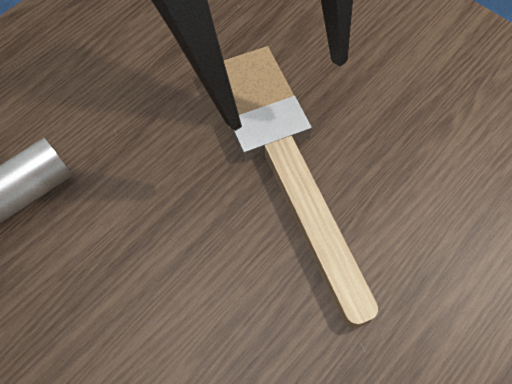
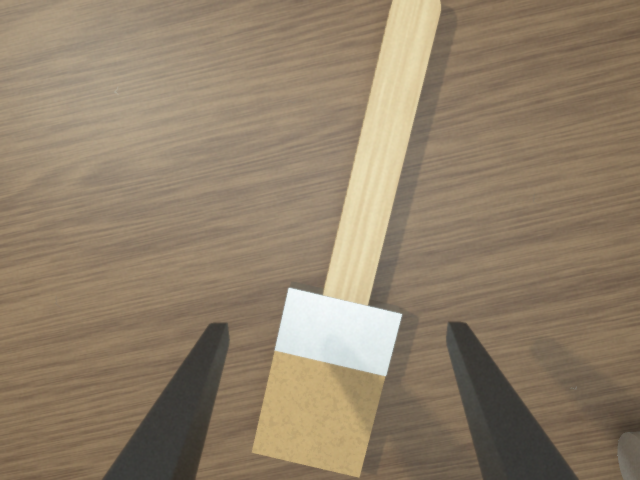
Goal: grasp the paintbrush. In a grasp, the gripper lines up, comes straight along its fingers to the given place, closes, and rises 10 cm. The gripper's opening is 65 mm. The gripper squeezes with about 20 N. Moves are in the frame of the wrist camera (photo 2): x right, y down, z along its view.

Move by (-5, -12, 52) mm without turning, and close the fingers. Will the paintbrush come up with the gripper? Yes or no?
Yes

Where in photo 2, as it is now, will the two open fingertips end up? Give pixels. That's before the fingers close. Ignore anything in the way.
(238, 278) and (400, 277)

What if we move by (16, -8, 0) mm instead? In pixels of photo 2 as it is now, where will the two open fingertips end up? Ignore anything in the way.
(283, 303) and (502, 303)

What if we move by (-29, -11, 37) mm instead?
(166, 284) and (342, 283)
